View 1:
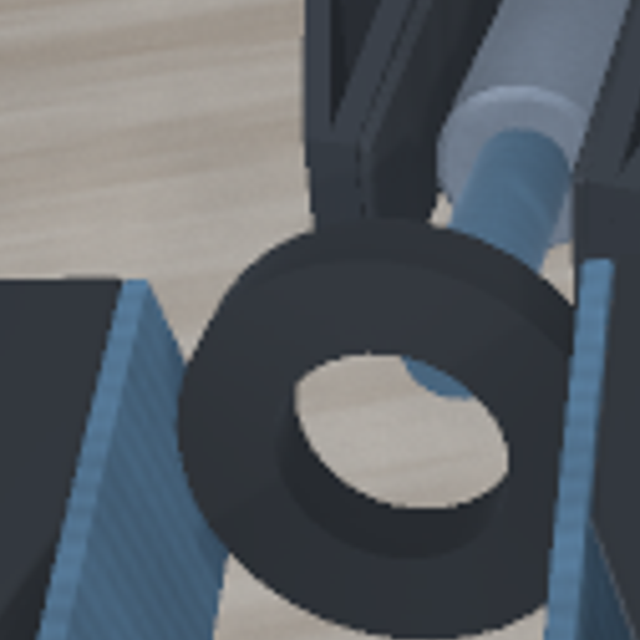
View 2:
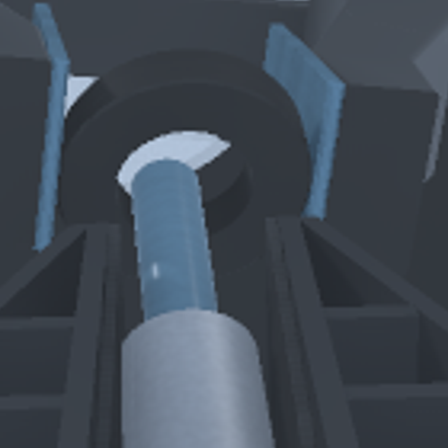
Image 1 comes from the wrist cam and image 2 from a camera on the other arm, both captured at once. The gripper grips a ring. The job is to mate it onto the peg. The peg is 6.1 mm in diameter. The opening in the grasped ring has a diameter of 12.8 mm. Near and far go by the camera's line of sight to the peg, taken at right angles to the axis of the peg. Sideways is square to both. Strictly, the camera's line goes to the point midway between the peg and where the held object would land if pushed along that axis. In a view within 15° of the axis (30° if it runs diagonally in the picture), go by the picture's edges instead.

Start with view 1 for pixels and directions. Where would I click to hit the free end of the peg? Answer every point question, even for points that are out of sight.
(453, 352)

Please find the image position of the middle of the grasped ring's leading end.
(409, 410)

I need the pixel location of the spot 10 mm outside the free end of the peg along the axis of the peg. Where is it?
(417, 447)

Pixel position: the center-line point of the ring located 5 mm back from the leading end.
(391, 458)

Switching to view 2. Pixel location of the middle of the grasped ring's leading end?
(184, 188)

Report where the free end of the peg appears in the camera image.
(164, 186)

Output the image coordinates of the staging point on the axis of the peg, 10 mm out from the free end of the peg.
(156, 121)

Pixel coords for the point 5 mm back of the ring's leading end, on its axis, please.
(179, 155)

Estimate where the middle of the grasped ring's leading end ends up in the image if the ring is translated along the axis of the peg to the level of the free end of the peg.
(186, 205)

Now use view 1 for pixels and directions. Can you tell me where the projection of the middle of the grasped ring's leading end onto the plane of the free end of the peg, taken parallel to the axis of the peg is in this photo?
(419, 385)

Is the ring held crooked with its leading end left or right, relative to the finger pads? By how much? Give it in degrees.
0°

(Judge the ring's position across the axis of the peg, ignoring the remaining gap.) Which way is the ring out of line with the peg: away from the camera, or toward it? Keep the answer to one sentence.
It is out of line away from the camera.

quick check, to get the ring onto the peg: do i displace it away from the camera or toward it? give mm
toward the camera, 2.9 mm
